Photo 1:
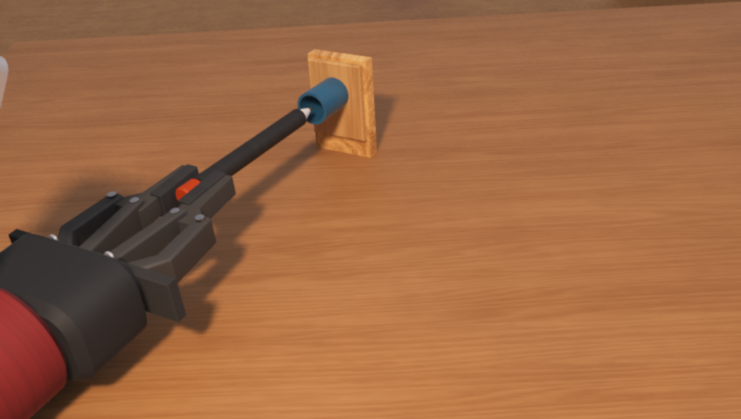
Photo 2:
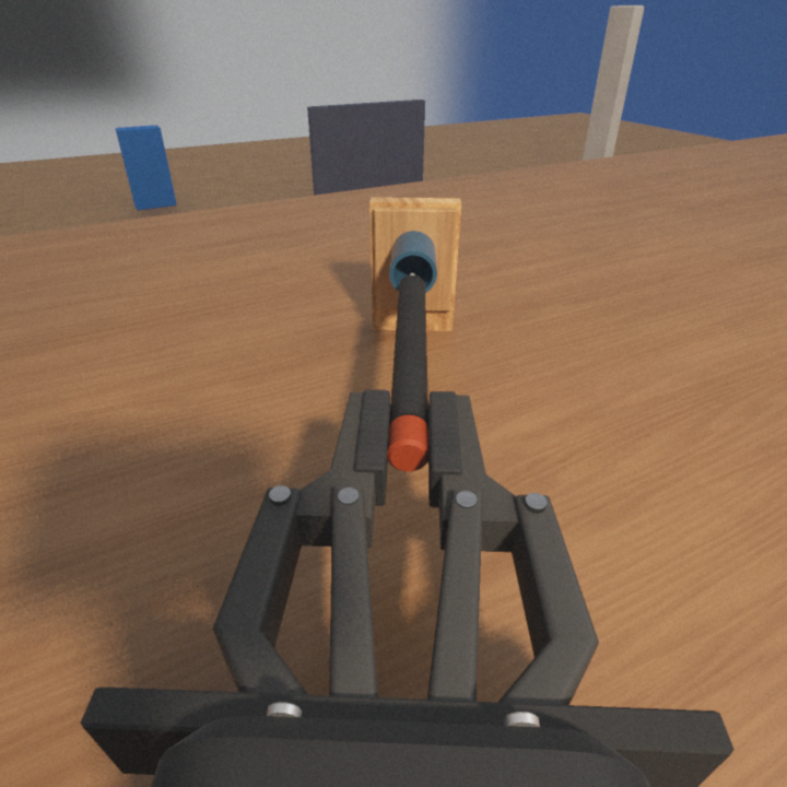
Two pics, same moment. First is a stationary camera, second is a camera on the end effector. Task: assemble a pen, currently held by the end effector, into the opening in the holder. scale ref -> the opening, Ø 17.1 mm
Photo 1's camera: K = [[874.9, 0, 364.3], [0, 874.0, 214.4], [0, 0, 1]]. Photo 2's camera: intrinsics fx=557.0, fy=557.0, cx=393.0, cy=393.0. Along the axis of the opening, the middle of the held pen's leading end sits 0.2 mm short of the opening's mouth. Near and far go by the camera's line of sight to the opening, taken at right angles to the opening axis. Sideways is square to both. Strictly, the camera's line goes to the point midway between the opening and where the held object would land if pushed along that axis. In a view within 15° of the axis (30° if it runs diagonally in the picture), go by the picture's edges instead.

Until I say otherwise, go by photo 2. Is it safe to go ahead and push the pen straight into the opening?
Yes. It's lined up and straight, so slide it straight in.
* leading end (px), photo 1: (311, 108)
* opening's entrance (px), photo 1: (311, 108)
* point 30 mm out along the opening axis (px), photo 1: (283, 128)
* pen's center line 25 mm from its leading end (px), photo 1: (288, 124)
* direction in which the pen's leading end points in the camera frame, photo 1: [0.49, -0.46, 0.74]
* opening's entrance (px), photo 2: (413, 274)
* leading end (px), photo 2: (412, 274)
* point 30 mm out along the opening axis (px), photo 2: (412, 304)
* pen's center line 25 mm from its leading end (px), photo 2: (411, 299)
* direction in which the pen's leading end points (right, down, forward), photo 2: [0.04, -0.56, 0.83]
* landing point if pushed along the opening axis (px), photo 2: (412, 274)
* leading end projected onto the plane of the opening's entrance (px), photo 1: (311, 108)
